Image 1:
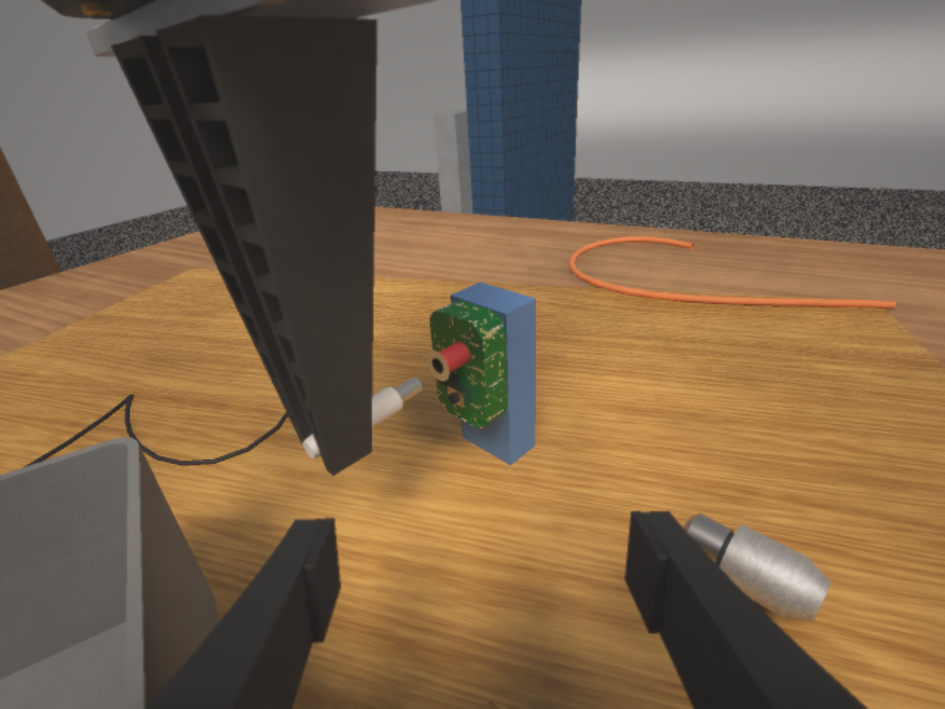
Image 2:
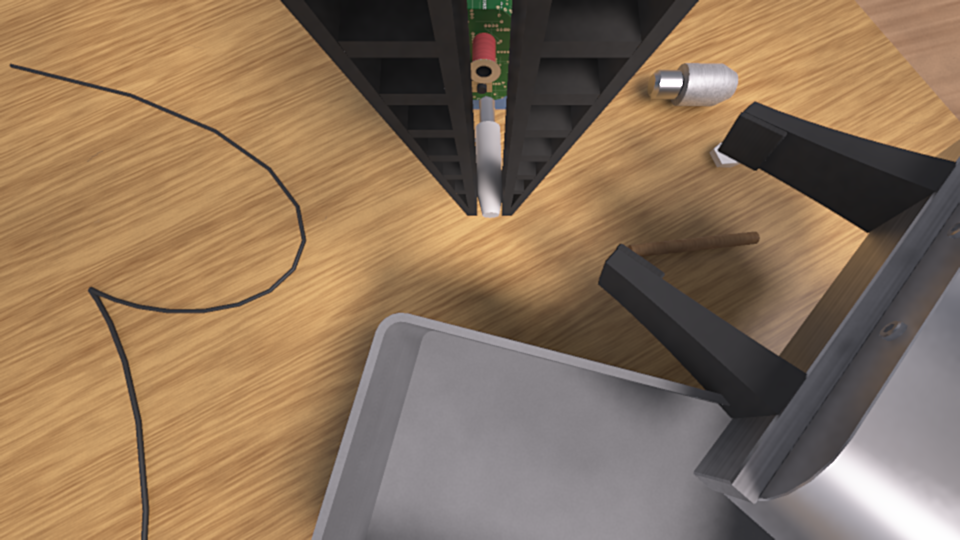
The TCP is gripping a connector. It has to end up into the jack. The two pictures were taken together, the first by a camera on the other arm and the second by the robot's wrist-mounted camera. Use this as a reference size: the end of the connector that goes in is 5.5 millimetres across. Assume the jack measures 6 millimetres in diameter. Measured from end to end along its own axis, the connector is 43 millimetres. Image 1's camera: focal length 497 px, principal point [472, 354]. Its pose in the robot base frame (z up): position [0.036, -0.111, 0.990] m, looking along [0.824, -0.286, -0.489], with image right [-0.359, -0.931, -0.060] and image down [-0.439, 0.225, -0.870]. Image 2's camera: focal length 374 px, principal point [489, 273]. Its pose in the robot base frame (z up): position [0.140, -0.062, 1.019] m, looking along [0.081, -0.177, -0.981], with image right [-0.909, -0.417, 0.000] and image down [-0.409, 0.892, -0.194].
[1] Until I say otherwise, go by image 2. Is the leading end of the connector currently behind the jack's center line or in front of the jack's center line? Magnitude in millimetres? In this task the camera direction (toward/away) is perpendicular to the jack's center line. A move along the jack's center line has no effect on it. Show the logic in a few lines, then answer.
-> Image 2: tip at [486, 100], jack at [483, 71]
Image 1: tip at [418, 383], jack at [437, 365]
Let g be the gap along the axis, d the offset away from image 2's camera, and s the offset to the right in image 2
s ≈ 1.0 mm
In image 2 it looks 8.9 mm out along the axis: 0.77 g + 0.64 d = 8.9
In image 1 it looks 2.2 mm across the axis (down is positive): 0.79 d + 0.61 s = 2.2
Solving: g = 9.9 mm, d = 2.0 mm
Final answer: 2.0 mm behind

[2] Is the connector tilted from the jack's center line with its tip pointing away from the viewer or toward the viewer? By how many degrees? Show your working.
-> If it were straight, the connector would be seen about 54° from end-on
It's seen about 55° from end-on
Its back end leans 55 - 54 = 1° away from the viewer, so its tip points toward the viewer
Final answer: 1° toward

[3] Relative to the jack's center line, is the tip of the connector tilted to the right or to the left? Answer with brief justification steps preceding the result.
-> Tip at [486, 100]
30 mm back along its center line: [489, 179]
If it were straight, that would be at [486, 178]
The difference has a component of 2.9 px to the right
At about 2.93 px/mm, that's 2.9 / 2.93 = 1.0 mm
Its back end leans asin(1.0 / 30) = 2° that way, so its tip points to the left
Final answer: Left

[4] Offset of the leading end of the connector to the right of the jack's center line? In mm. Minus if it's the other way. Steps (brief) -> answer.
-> Tip at [486, 100], jack at [483, 71]
Gap along the axis ≈ 9.9 mm
Pushed straight in, it lands at [486, 75]
Its miss has a component of 2.9 px to the right
Scale that way ≈ 2.78 px/mm
Offset = 2.9 / 2.78 = 1.0 mm
Final answer: +1.0
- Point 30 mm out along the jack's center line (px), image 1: [367, 403]
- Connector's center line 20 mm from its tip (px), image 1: [372, 411]
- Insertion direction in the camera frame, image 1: [0.70, -0.39, 0.60]
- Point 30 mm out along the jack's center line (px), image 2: [483, 148]
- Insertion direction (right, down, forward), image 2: [0.00, -0.98, 0.19]
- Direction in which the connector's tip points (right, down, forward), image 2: [-0.03, -0.98, 0.18]
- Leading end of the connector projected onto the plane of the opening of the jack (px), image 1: [440, 371]

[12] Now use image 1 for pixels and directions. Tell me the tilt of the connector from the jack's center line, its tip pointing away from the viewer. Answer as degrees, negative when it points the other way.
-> +1
